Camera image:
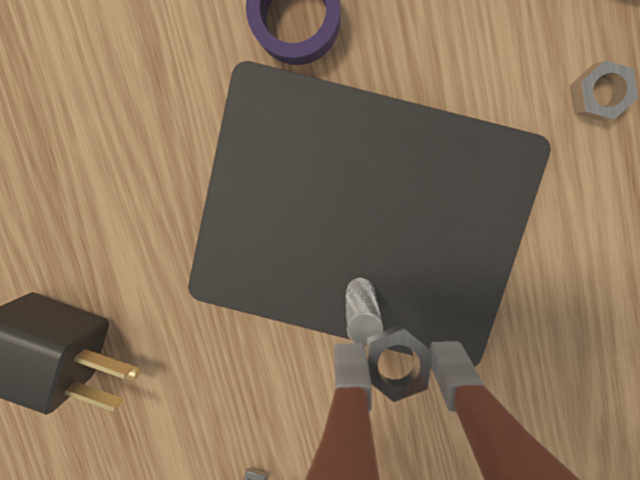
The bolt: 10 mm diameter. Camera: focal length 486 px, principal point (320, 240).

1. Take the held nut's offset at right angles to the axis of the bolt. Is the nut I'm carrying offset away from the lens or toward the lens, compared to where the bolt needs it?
It's offset away from the lens.
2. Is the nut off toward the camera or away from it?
away
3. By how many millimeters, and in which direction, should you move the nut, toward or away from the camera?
8.7 mm toward the camera
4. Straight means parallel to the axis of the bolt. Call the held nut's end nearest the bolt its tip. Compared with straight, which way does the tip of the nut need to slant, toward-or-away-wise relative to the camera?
Toward the camera
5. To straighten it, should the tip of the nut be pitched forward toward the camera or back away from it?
The tip should be pitched forward toward the camera.
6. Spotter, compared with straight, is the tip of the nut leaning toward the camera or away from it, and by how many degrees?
Away from the camera, 13°
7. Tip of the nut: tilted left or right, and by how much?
Left by 4°
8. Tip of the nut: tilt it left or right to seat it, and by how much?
Right by 4°
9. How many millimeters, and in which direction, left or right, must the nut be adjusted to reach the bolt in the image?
6.4 mm, left
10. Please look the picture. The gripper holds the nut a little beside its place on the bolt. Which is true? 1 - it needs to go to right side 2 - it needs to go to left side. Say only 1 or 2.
2
